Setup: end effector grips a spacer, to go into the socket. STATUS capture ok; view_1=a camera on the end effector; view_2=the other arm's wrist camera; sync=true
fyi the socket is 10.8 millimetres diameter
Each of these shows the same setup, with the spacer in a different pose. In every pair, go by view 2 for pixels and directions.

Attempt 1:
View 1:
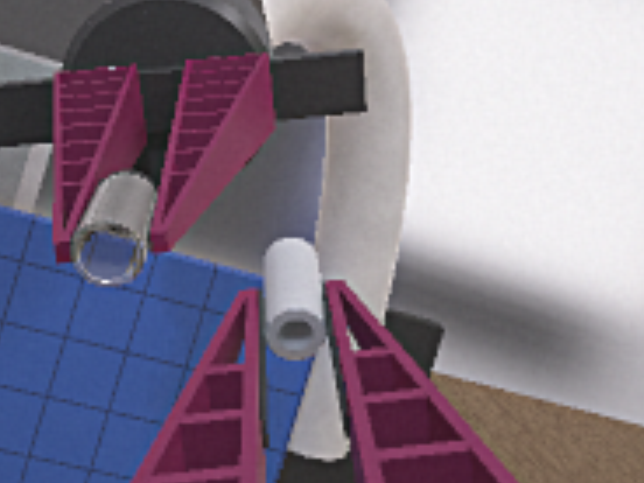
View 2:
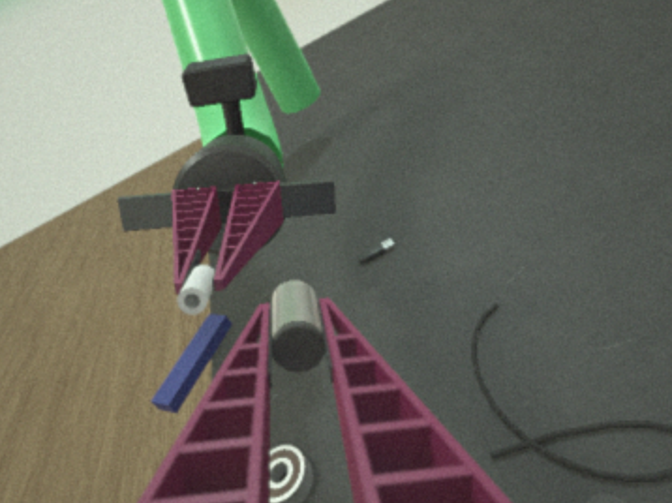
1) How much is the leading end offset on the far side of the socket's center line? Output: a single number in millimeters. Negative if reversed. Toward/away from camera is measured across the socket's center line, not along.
9.6

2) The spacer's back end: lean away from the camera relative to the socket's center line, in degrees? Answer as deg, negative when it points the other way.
3

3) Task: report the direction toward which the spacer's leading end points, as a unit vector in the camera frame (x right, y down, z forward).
[0.05, 0.23, -0.97]

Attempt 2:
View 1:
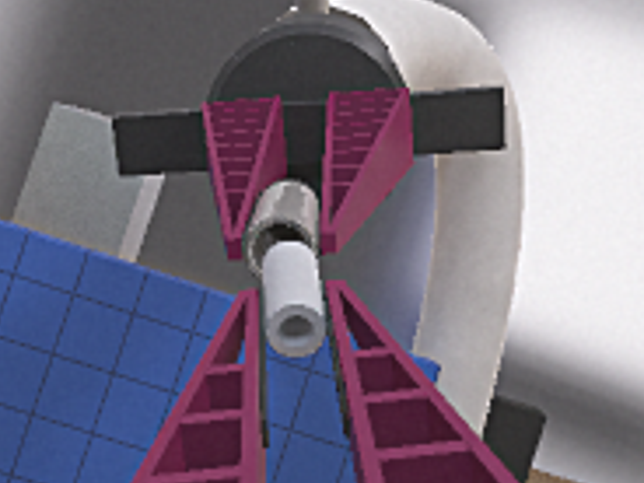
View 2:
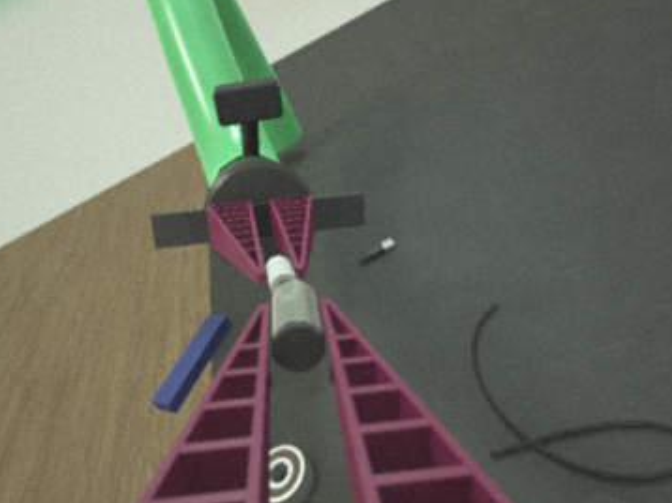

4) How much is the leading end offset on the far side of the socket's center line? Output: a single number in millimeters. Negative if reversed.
-0.3

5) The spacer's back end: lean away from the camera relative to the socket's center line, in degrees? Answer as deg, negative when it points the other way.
6

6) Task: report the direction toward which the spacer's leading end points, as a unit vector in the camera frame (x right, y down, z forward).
[0.16, 0.18, -0.97]

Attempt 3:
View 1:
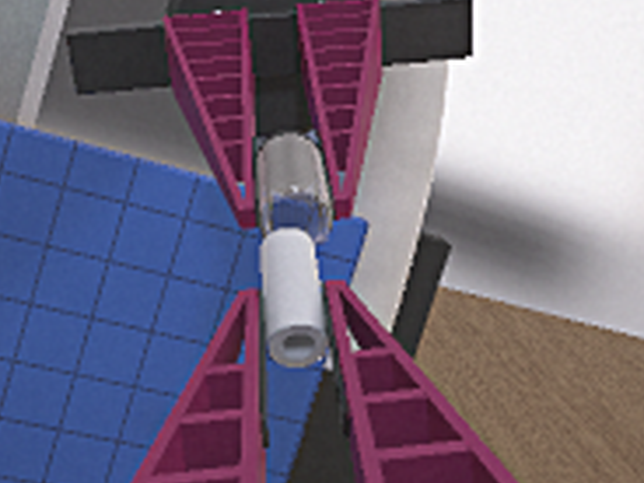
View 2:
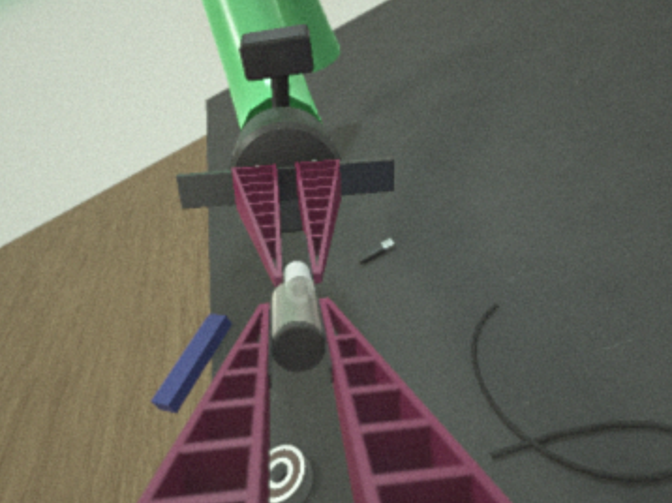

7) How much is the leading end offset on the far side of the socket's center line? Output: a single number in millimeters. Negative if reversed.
0.8

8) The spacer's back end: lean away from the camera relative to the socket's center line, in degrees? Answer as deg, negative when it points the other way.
10

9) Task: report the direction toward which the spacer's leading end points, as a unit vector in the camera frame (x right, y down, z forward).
[0.07, 0.12, -0.99]

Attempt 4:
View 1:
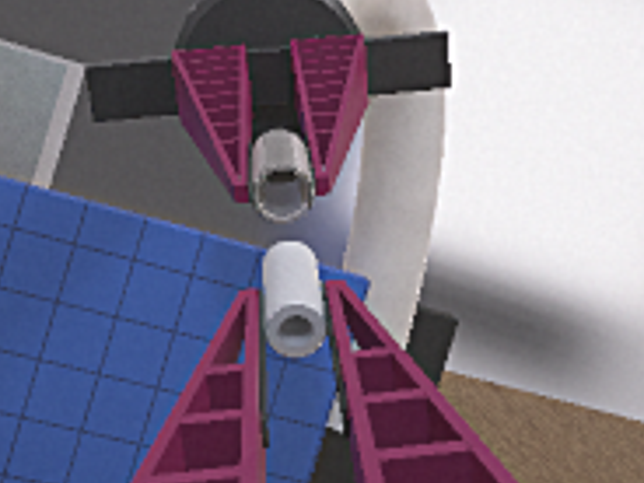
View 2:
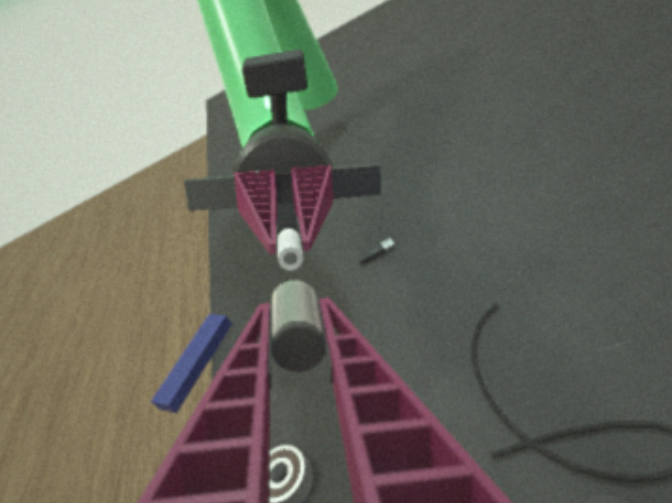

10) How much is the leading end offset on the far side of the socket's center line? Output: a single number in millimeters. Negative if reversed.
0.0

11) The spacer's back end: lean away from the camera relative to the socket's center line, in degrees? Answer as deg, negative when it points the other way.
0

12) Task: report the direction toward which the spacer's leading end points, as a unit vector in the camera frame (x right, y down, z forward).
[0.07, 0.29, -0.96]

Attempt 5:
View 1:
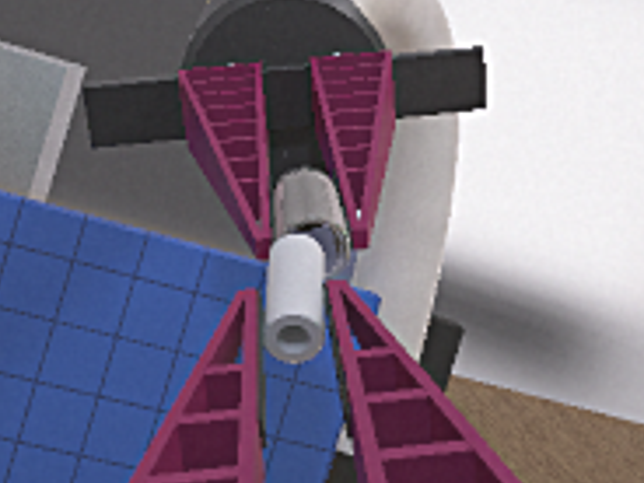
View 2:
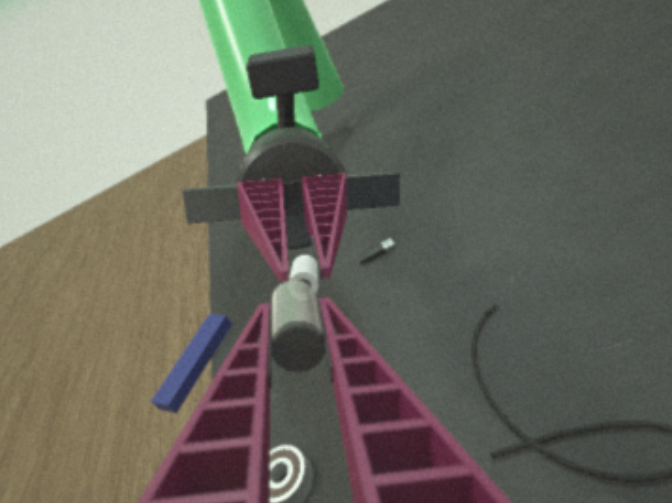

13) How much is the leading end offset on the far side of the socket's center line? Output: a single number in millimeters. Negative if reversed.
-1.8

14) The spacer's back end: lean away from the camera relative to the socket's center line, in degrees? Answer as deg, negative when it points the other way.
8

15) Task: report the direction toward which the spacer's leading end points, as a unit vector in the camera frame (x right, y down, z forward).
[-0.02, 0.16, -0.99]

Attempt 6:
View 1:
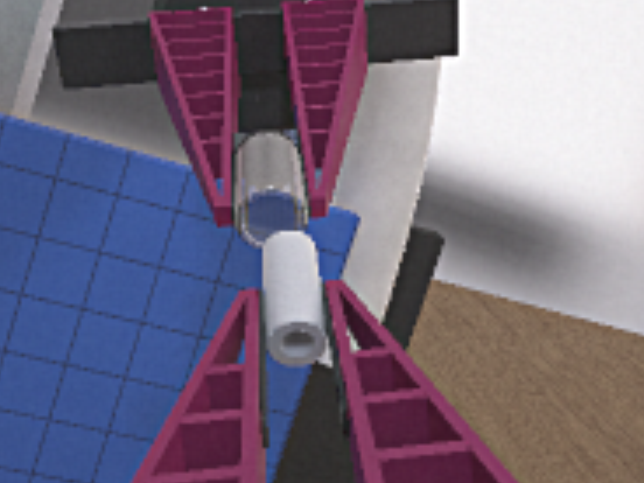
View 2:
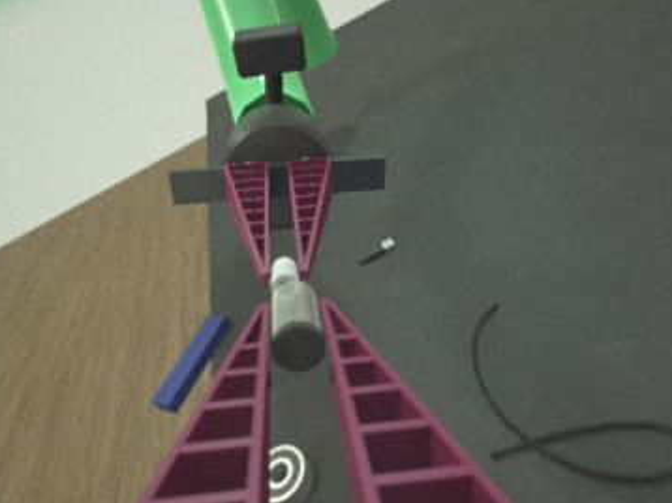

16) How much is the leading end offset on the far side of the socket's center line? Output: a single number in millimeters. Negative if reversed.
0.8

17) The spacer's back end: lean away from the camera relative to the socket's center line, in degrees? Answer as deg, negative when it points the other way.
7

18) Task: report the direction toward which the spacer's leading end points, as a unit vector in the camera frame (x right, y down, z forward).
[0.06, 0.17, -0.98]
